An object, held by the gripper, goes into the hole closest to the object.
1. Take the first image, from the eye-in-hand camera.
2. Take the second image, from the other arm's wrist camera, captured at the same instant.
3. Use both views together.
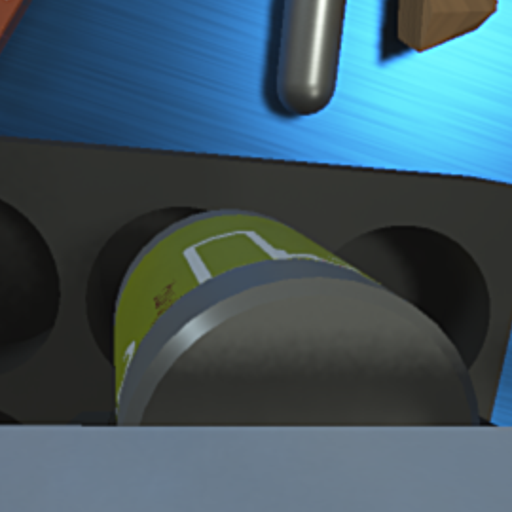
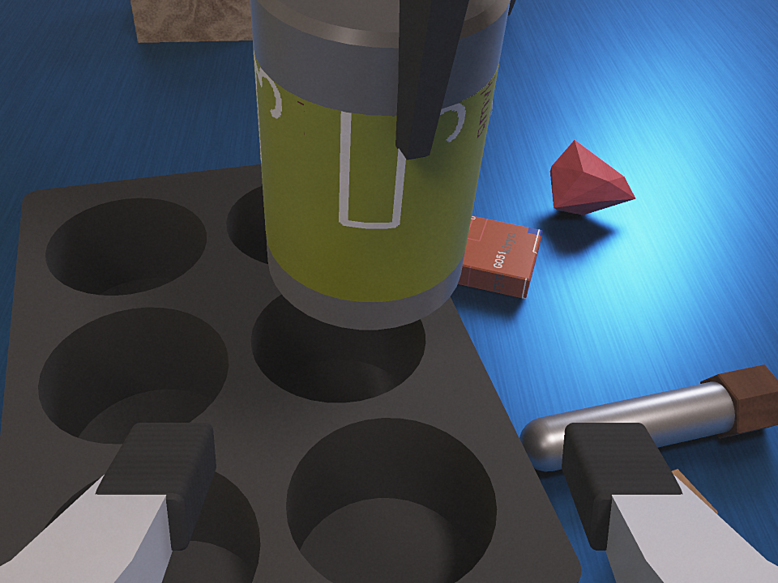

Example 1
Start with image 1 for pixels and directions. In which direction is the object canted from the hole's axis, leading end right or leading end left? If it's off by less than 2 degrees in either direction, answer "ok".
left
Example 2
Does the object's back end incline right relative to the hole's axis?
yes
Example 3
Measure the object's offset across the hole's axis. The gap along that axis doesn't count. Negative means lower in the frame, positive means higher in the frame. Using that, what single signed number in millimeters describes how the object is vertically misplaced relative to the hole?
+4.3 mm
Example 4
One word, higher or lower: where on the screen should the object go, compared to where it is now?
lower
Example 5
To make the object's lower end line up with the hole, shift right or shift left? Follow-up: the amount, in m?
0.0112 m left
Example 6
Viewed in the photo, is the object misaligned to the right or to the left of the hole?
Right
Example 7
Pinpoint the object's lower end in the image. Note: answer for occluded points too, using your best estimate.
x=225, y=321
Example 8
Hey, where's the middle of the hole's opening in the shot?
x=181, y=304
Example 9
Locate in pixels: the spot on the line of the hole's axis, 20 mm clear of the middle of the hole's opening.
x=180, y=320
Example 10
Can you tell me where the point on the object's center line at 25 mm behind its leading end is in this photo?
x=241, y=350
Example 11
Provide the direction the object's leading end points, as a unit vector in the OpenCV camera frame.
[-0.09, -0.36, 0.93]
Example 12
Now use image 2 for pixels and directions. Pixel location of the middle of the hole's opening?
x=338, y=336
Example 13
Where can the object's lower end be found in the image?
x=365, y=260
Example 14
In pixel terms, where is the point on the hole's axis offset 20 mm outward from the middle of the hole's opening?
x=338, y=289
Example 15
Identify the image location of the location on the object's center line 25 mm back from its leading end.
x=369, y=192
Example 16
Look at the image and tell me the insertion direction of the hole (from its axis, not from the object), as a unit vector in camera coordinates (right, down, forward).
[-0.04, 0.74, 0.67]
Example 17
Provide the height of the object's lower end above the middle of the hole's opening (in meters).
0.0390
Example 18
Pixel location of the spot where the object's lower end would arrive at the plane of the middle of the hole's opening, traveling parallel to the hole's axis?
x=363, y=357
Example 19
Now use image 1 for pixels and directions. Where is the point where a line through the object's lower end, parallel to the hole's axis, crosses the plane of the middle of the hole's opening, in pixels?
x=219, y=289
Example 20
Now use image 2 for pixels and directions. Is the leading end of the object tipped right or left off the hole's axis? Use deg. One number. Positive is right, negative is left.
-1
